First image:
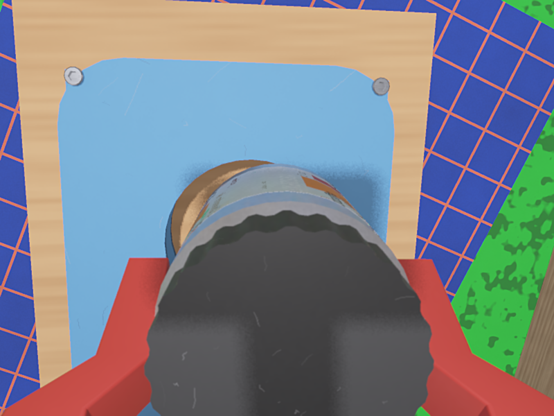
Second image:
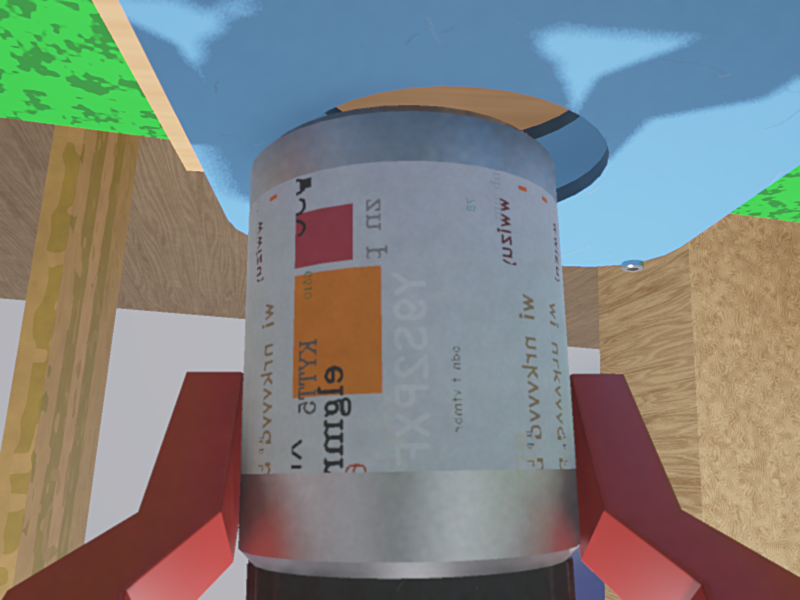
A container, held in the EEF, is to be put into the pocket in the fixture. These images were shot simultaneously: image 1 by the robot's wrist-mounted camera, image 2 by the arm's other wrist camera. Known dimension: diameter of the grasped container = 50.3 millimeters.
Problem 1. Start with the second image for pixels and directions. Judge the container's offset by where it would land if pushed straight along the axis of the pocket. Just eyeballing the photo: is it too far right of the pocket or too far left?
It's too far left.
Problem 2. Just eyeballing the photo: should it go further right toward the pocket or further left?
It should go further right.
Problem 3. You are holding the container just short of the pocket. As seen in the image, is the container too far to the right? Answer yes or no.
No
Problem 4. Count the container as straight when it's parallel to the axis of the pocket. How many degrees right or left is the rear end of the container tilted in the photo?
3.4° right.
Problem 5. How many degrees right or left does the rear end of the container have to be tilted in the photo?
3.4° left.
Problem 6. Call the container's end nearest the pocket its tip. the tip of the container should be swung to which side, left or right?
right
